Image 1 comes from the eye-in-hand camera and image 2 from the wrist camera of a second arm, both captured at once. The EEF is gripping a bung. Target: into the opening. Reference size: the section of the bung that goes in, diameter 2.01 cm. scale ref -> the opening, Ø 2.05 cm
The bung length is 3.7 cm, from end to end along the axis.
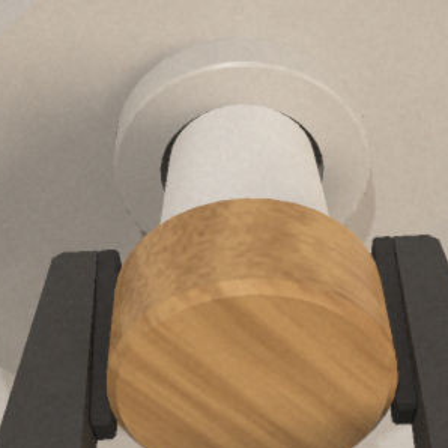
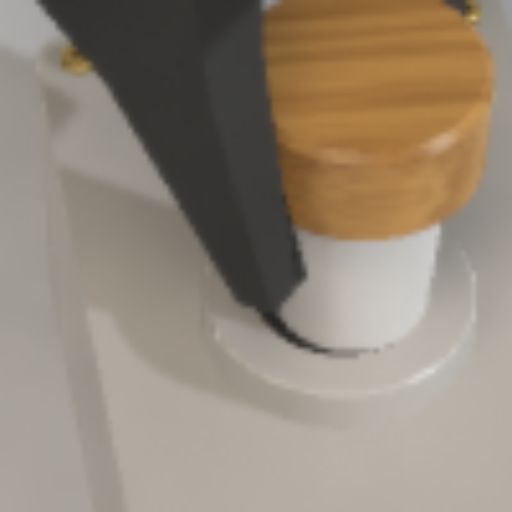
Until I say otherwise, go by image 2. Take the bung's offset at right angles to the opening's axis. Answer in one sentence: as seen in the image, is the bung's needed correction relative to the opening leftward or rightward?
Its needed correction is leftward.
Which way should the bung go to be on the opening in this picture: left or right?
left
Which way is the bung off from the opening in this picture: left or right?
right
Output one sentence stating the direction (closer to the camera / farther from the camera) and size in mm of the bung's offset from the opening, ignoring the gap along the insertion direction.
The bung is 0.7 mm closer to the camera.
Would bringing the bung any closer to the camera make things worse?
Yes
